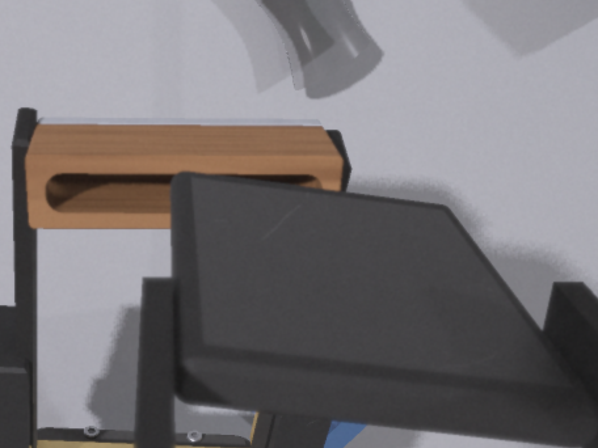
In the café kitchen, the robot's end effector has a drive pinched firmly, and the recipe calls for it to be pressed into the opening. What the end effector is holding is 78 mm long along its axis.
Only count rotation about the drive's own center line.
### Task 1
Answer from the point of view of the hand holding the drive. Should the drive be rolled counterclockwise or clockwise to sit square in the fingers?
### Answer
counterclockwise
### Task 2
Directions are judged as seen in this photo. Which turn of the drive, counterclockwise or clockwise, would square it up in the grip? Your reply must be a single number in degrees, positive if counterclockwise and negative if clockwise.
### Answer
7
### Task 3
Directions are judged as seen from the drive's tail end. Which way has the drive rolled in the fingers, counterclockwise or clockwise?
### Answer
clockwise
